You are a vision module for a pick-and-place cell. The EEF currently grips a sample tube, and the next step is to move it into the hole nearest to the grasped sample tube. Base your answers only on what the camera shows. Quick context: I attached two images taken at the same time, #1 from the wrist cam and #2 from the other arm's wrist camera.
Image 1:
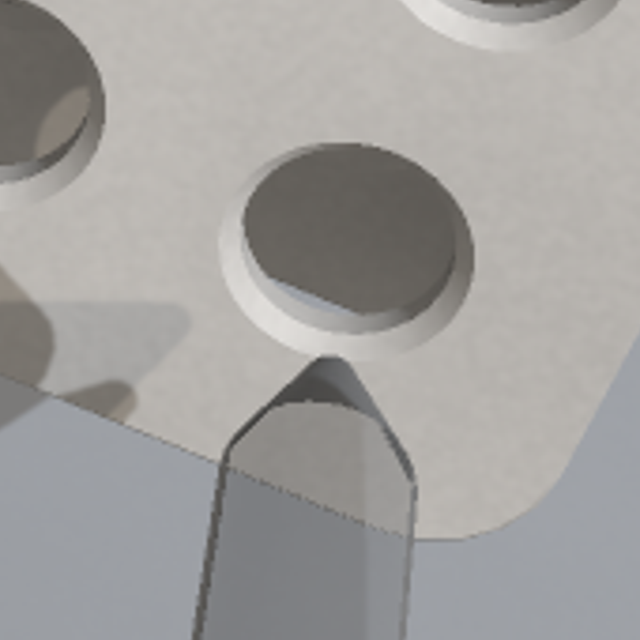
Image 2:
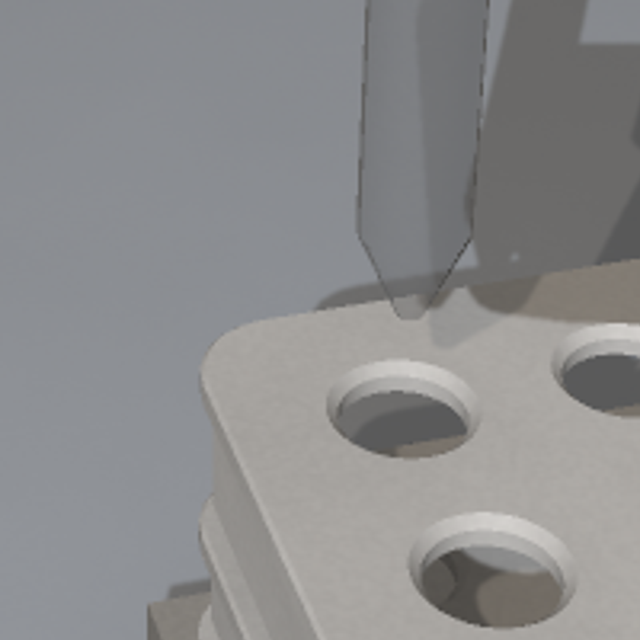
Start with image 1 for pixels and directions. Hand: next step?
It's lined up and straight, so slide it straight in.
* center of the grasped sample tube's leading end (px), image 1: (330,375)
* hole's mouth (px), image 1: (346,253)
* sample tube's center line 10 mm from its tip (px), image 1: (314,512)
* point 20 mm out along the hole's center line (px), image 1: (313,512)
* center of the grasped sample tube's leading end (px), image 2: (409,312)
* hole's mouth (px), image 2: (403,408)
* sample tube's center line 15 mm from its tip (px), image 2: (418,157)
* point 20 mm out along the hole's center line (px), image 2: (416,209)
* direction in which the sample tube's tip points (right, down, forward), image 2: [0.03, 0.85, 0.53]
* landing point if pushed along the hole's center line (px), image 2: (403,407)
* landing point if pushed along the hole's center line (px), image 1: (346,253)
